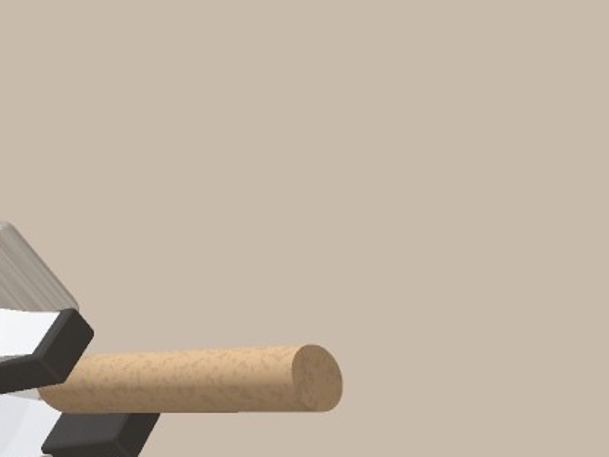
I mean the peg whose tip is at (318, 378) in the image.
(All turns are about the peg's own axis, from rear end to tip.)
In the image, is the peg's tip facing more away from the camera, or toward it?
Toward

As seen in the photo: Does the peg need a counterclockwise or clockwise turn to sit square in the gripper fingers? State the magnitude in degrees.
28° clockwise
